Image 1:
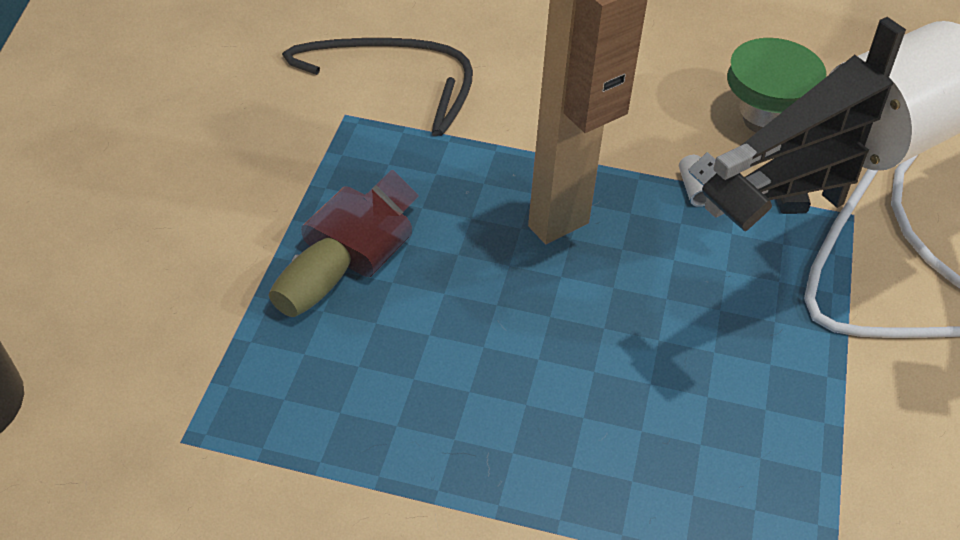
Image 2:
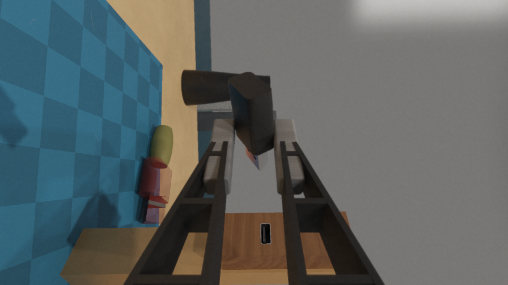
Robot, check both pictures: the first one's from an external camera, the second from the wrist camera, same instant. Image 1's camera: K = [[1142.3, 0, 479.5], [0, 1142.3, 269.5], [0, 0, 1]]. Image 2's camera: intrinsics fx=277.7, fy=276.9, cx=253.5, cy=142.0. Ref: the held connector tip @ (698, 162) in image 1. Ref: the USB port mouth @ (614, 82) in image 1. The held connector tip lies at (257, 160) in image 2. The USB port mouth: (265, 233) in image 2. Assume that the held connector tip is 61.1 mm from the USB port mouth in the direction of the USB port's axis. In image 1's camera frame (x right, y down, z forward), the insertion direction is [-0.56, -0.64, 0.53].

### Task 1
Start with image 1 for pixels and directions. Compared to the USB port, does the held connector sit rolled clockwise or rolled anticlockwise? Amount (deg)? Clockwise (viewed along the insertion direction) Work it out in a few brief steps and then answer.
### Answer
Across its leading end, its midline runs from (688, 171) to (707, 153)
Matched to the USB port, that would run from (688, 167) to (707, 157)
So it's rolled about 30° anticlockwise
Answer: Anticlockwise, 30°

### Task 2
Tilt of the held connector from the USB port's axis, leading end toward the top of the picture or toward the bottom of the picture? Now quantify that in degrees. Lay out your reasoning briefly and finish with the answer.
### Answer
Leading end at (698, 162)
30 mm back along its center line: (744, 204)
If it were straight, that would be at (743, 202)
The difference has a component of 0.5 px toward the bottom of the picture
At about 2.31 px/mm, that's 0.5 / 2.31 = 0.2 mm
Its back end leans asin(0.2 / 30) = 0° that way
Answer: 0°

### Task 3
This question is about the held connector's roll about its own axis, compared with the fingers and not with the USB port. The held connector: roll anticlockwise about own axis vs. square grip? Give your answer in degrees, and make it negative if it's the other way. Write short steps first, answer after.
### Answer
Across its leading end, its midline runs from (688, 171) to (707, 153)
Square in the fingers, that would run from (688, 167) to (707, 157)
So it's rolled about 30° anticlockwise
Answer: 30

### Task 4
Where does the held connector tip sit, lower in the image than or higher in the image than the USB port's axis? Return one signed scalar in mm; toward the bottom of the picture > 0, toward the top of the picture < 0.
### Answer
1.7

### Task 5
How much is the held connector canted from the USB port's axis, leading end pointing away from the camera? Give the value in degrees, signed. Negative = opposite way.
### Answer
-4

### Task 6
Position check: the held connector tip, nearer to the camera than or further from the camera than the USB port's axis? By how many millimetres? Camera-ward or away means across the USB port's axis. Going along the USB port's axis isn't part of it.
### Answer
Further, 3.6 mm

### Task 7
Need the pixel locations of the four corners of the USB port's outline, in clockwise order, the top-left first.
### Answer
(604, 82), (625, 73), (623, 82), (602, 91)

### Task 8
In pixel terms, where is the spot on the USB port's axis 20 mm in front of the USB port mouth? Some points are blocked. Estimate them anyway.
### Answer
(640, 106)

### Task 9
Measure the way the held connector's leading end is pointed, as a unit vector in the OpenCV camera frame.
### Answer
[-0.59, -0.66, 0.47]

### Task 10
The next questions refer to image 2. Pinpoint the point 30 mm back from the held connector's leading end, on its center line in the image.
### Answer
(251, 104)

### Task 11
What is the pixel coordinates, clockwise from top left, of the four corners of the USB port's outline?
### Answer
(260, 223), (269, 223), (270, 243), (261, 243)

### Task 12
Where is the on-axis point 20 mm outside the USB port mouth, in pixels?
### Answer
(265, 213)

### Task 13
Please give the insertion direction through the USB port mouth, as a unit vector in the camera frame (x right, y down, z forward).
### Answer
[0.03, 0.75, 0.66]

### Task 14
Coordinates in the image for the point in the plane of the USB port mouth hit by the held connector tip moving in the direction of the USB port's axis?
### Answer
(259, 235)

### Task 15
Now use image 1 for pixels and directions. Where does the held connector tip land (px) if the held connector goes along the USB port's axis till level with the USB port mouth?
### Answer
(614, 88)

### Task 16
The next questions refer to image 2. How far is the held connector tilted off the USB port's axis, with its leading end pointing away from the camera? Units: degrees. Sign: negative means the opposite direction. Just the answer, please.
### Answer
2

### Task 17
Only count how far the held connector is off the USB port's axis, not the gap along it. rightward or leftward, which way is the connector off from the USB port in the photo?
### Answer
leftward

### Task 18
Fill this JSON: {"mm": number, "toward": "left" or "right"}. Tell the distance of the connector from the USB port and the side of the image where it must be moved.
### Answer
{"mm": 3.8, "toward": "right"}
